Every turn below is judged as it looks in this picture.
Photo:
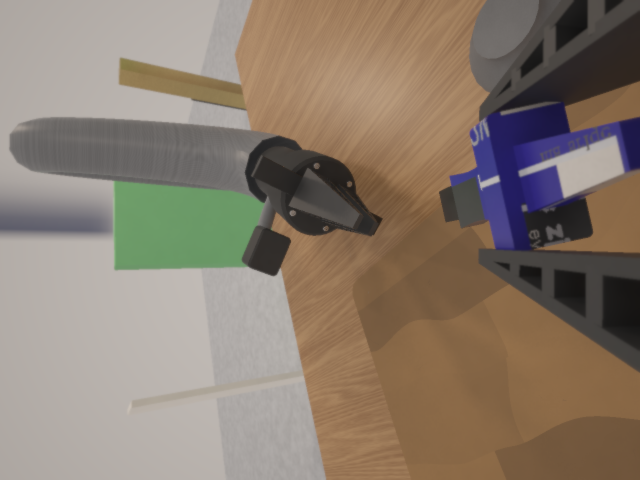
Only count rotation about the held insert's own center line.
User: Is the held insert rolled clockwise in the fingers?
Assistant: No

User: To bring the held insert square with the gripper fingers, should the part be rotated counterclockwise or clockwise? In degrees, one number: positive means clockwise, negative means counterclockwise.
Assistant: 12
